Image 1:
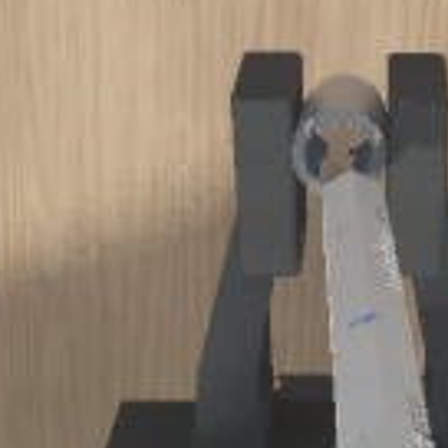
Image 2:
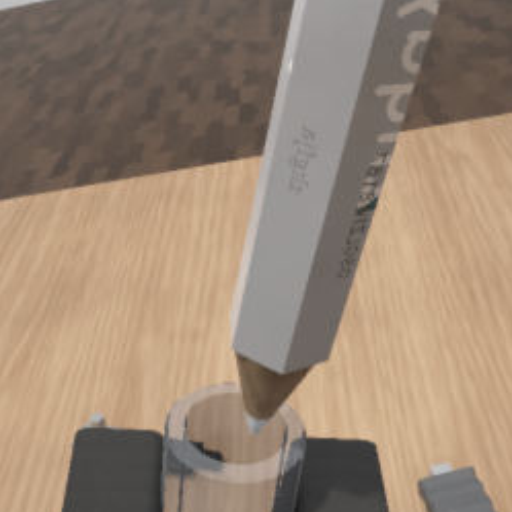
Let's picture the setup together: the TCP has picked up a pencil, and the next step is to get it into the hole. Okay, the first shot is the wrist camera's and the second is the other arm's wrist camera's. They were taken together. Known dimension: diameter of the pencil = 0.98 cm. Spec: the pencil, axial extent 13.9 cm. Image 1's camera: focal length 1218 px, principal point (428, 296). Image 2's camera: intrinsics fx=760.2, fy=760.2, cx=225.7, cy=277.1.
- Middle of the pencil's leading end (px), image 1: (348, 173)
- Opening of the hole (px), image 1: (339, 156)
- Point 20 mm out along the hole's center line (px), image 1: (333, 195)
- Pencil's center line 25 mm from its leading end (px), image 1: (357, 237)
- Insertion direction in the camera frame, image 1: [-0.03, -0.37, 0.93]
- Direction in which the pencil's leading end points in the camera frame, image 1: [-0.10, -0.44, 0.89]
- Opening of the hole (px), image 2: (236, 426)
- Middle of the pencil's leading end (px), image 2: (254, 430)
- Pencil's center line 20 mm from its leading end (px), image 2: (297, 261)
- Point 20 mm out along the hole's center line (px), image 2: (256, 253)
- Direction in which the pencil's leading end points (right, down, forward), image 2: [-0.16, 0.81, 0.56]
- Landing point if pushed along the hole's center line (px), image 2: (252, 442)
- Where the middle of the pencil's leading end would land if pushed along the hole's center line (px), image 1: (349, 170)

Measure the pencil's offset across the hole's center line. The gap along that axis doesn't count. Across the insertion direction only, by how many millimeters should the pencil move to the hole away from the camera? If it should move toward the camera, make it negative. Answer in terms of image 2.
+2.0 mm

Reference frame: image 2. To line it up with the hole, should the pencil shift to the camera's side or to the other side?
the other side

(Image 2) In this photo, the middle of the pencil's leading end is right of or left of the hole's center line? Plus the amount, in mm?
1.8 mm right

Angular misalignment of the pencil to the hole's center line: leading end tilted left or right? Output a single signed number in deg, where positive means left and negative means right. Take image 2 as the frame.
5

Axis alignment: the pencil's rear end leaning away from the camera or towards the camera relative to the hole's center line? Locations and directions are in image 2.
Towards

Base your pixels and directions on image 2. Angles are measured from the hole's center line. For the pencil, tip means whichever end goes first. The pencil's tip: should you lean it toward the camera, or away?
toward

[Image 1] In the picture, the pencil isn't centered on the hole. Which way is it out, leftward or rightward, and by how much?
Rightward, 1.8 mm

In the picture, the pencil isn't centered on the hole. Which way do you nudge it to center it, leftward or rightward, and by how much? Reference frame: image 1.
Leftward, 1.8 mm
